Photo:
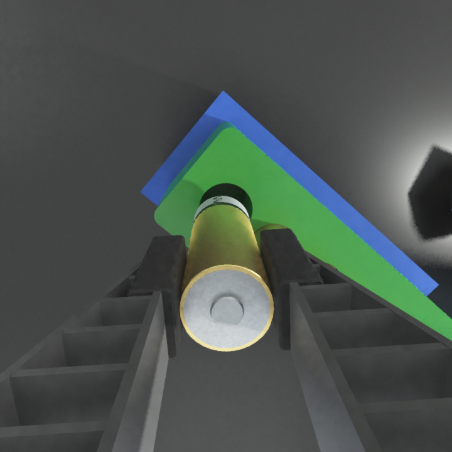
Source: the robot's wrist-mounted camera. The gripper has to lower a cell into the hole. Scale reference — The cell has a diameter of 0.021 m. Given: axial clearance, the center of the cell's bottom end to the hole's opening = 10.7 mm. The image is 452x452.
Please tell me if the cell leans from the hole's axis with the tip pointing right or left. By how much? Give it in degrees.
0.0°

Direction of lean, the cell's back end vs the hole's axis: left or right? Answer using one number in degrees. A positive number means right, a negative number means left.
0.0

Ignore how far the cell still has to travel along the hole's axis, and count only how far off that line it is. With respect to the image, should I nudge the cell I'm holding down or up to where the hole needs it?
up
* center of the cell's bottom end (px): (221, 222)
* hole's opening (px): (225, 209)
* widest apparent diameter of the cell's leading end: 56 px
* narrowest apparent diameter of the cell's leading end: 53 px
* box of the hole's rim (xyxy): [198, 183, 252, 235]
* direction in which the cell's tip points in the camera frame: [-0.03, -0.28, 0.96]
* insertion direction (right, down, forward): [-0.03, -0.28, 0.96]
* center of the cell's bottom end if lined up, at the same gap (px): (226, 216)
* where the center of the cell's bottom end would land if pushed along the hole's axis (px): (221, 215)
